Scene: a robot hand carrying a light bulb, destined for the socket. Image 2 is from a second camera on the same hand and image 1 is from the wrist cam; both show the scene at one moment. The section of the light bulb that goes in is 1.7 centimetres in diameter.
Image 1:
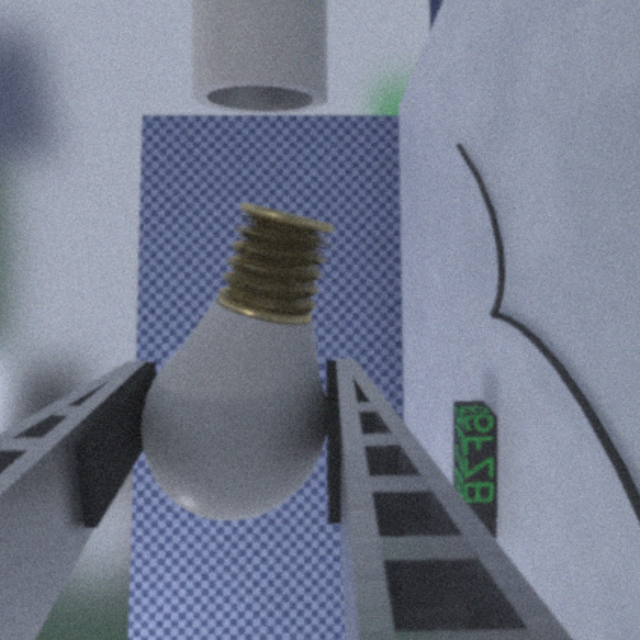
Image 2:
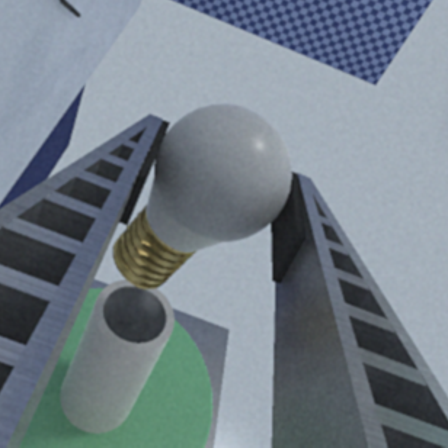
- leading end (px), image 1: (288, 213)
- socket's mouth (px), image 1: (261, 99)
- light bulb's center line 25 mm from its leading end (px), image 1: (253, 355)
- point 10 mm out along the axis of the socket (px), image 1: (261, 159)
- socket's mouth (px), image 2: (135, 313)
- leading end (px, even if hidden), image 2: (140, 261)
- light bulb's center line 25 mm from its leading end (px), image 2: (195, 202)
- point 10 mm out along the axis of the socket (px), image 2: (146, 289)
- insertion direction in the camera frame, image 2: [-0.37, 0.81, 0.46]
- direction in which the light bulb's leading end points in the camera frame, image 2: [-0.58, 0.69, 0.42]
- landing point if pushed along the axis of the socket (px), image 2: (119, 308)
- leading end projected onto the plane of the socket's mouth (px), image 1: (288, 99)
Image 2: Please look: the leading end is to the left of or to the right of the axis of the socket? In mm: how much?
4 mm left
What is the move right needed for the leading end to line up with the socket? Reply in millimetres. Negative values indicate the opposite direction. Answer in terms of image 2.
4
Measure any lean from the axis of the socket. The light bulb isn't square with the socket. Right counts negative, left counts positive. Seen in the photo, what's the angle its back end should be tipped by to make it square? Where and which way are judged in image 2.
14.4°
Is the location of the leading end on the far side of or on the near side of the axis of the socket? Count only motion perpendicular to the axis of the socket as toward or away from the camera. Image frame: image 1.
near side
